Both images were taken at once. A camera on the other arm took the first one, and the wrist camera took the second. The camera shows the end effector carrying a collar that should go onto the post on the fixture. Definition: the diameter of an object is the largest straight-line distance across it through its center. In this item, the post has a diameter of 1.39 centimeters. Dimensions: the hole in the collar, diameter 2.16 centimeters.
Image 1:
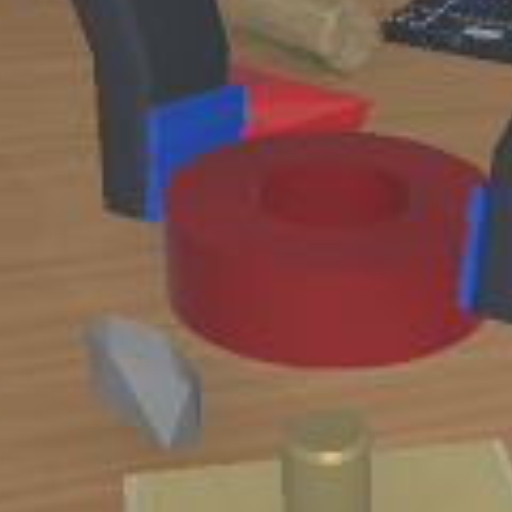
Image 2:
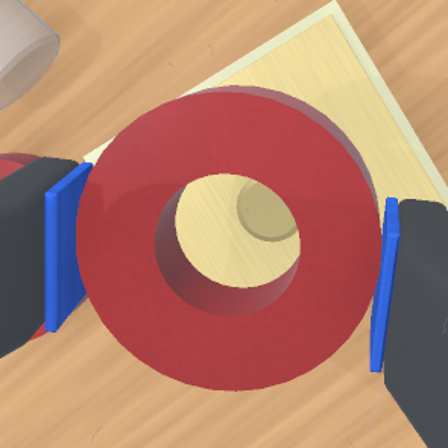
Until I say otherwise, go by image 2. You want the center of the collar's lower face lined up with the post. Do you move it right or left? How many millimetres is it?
2.0 mm right

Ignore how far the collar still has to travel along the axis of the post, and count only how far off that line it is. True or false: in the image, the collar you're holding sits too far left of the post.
True

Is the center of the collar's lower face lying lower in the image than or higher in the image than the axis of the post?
higher

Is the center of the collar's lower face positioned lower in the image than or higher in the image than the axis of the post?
higher
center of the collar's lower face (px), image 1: x=331, y=286
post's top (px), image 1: x=326, y=429
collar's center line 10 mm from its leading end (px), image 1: x=332, y=220
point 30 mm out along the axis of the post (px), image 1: x=324, y=254
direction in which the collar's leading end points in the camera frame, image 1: [-0.06, 0.83, 0.55]
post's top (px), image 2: x=270, y=208
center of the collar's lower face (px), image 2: x=240, y=224
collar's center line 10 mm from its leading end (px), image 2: x=231, y=239
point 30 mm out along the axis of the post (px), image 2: x=250, y=240
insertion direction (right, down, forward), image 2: [0.06, -0.13, 0.99]
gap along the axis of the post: 26.4 mm
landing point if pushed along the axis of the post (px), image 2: x=260, y=198
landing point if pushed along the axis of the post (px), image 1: x=333, y=439
